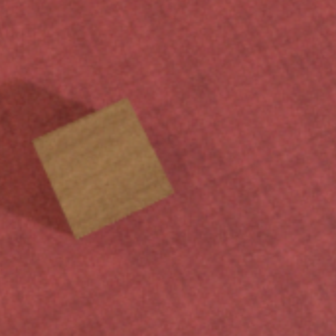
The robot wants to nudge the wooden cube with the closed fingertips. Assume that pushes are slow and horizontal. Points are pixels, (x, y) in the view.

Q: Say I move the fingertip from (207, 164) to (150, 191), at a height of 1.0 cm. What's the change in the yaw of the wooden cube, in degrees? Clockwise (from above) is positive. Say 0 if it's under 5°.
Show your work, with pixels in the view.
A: In the view, it goes mostly left.
The center of mass is at (101, 172).
The push's line passes below the center of mass.
Pushing left, below the center of mass, turns it clockwise.
Answer: 9
